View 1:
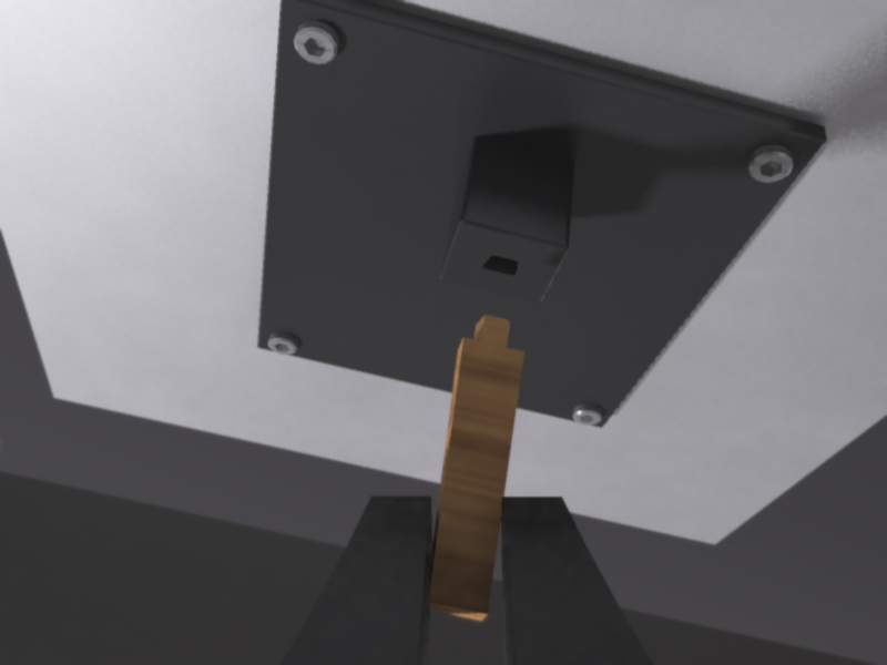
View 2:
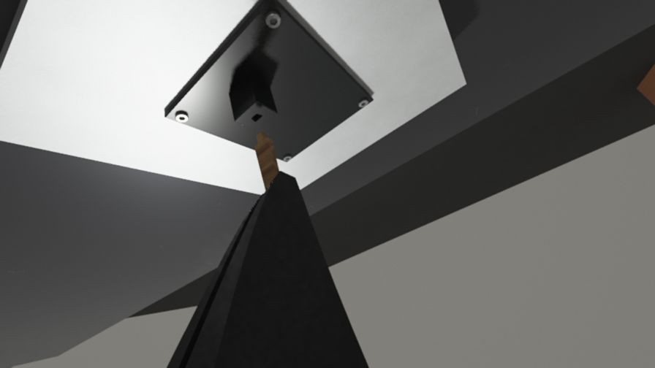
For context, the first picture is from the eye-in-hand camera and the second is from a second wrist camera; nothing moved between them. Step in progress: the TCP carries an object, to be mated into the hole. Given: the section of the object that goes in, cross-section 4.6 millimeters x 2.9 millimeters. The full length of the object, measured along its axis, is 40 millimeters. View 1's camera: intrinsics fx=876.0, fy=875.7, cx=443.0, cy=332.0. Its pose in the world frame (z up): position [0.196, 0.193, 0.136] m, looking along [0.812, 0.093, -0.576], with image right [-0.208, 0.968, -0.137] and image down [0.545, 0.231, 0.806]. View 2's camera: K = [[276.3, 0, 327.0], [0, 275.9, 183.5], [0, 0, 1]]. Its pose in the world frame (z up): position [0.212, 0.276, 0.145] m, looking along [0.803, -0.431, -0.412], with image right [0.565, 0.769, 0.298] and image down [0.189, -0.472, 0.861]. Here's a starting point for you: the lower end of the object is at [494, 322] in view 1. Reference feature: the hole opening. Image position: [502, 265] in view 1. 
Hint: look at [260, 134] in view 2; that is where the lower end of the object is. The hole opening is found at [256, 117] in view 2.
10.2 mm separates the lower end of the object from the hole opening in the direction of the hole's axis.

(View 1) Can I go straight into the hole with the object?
Yes. It's lined up and straight, so slide it straight in.
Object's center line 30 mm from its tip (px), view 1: [466, 529]
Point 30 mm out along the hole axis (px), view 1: [477, 451]
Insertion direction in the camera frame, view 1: [0.14, -0.81, 0.58]
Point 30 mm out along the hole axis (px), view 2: [270, 172]
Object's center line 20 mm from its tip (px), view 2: [270, 172]
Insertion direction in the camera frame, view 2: [-0.30, -0.86, 0.41]
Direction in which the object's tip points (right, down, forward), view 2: [-0.29, -0.86, 0.41]
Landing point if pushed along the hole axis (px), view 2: [256, 117]
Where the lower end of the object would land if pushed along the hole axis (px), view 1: [502, 265]
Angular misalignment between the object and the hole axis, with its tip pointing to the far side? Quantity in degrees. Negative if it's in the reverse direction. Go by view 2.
0
